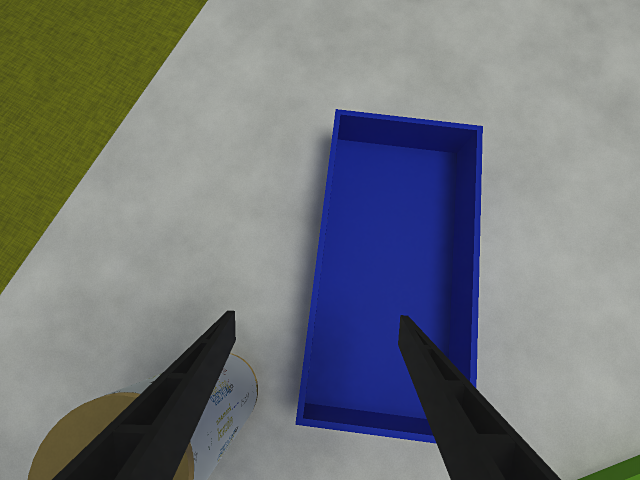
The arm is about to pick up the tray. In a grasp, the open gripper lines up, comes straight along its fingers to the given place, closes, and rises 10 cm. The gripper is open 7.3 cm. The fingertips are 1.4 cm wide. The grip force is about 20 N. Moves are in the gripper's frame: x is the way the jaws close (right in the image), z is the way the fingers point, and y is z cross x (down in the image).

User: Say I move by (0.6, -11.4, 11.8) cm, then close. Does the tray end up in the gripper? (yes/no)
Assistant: no

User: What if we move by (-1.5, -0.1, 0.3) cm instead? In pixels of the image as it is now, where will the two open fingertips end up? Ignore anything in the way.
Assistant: (203, 319) and (364, 323)

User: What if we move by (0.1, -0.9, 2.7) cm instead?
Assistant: (250, 285) and (391, 289)
